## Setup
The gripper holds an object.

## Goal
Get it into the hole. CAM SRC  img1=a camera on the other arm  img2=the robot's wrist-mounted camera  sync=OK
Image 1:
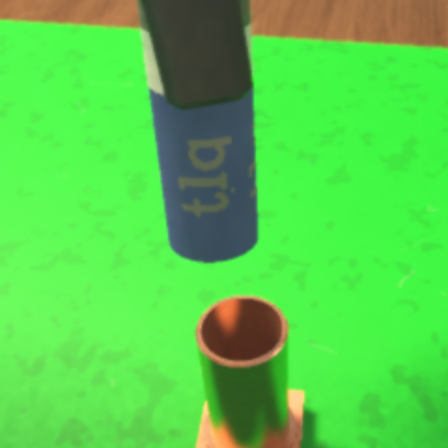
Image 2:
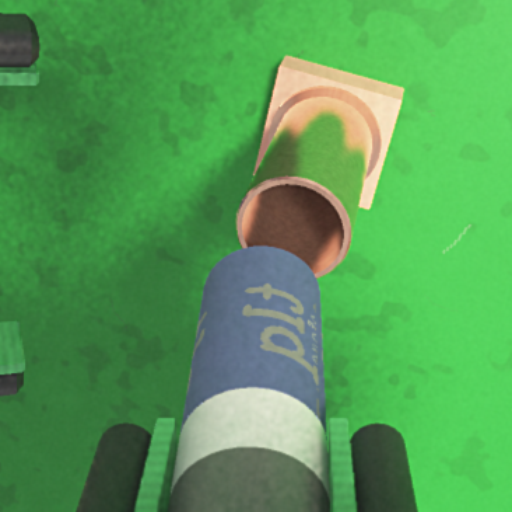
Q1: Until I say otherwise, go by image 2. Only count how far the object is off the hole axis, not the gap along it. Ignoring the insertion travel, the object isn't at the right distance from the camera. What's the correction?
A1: Move it farther from the camera.
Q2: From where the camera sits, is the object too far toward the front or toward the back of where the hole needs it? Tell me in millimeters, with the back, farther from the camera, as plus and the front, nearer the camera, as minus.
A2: -3.9 mm
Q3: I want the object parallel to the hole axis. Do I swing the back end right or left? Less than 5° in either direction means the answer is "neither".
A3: left
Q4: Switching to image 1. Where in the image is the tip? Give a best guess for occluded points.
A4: (214,239)
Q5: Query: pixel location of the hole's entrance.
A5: (241,328)
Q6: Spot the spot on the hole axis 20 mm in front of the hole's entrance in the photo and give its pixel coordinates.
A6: (236,267)
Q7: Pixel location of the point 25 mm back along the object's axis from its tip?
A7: (204,122)
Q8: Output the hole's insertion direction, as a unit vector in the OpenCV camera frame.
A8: [0.01, 0.71, 0.70]
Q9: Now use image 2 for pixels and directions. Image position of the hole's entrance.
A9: (292,231)
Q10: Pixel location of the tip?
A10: (261,295)
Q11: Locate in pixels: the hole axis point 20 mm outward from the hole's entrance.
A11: (272,288)
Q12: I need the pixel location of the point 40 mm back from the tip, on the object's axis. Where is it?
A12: (250,493)
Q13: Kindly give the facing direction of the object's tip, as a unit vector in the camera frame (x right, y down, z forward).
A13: [0.00, -0.36, 0.93]
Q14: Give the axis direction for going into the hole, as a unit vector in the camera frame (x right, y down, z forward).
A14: [0.17, -0.34, 0.93]
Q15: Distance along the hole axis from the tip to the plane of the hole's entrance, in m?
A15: 0.0288 m
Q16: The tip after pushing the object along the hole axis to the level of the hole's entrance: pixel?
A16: (293,211)
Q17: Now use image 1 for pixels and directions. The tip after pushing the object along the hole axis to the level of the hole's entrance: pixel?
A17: (224,330)
